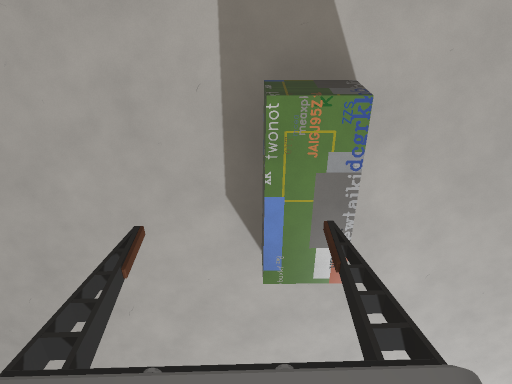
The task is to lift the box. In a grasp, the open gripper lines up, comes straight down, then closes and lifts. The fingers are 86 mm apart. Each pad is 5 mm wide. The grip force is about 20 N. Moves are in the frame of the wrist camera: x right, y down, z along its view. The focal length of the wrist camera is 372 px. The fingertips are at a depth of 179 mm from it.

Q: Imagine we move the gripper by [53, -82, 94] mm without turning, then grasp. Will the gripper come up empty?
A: No

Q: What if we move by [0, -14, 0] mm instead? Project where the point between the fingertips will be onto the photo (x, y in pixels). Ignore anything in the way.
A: [234, 198]

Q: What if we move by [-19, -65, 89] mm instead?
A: [215, 125]
